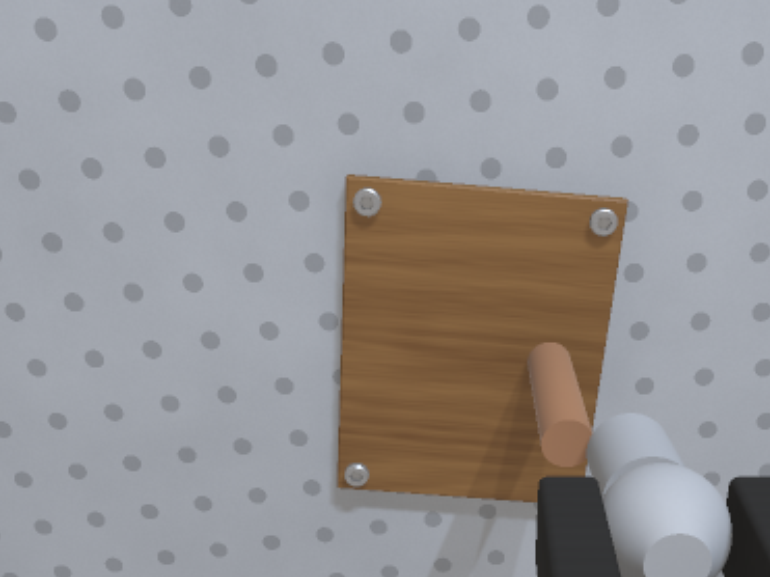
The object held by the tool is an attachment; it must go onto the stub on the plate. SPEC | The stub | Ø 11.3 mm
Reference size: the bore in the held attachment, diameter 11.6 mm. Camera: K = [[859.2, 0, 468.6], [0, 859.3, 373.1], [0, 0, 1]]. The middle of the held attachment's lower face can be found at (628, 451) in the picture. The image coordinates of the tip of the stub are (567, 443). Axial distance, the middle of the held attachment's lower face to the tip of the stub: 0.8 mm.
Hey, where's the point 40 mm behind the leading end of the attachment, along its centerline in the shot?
(669, 546)
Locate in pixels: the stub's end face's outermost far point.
(574, 466)
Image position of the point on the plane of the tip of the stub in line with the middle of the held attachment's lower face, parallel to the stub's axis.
(627, 449)
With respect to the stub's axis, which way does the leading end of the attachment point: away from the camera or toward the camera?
Away
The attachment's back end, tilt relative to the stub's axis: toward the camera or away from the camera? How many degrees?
Toward, 4°
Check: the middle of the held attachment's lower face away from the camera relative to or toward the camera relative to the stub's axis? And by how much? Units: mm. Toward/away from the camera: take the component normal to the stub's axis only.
Away, 5.3 mm
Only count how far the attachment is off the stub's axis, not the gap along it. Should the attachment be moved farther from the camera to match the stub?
No
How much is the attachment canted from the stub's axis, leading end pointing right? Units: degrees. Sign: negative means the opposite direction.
-1
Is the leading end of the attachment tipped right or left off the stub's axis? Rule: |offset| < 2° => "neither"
neither
